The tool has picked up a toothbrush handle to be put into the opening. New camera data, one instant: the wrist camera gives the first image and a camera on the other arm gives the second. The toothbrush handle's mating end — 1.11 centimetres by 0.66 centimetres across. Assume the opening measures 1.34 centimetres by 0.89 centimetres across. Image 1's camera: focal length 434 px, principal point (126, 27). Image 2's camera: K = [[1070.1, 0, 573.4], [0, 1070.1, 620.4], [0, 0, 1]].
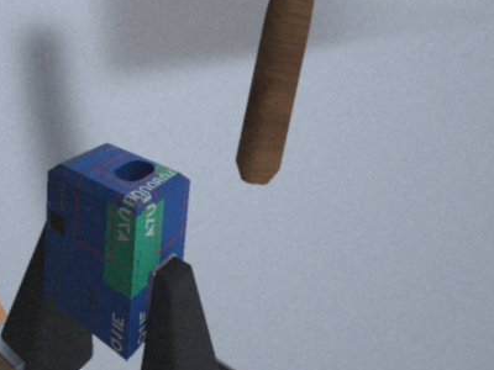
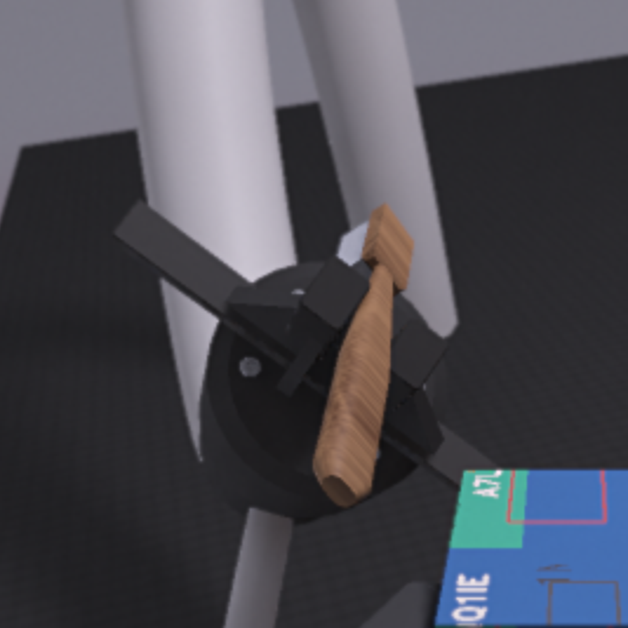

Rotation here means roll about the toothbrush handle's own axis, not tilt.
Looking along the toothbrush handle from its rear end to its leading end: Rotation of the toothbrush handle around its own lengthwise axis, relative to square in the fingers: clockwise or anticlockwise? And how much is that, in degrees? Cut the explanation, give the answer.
Anticlockwise, 21°

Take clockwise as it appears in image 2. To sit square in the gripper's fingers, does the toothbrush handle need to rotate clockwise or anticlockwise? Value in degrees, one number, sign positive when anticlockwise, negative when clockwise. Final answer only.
21

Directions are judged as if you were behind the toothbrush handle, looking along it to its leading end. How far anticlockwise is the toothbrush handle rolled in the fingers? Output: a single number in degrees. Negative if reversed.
21
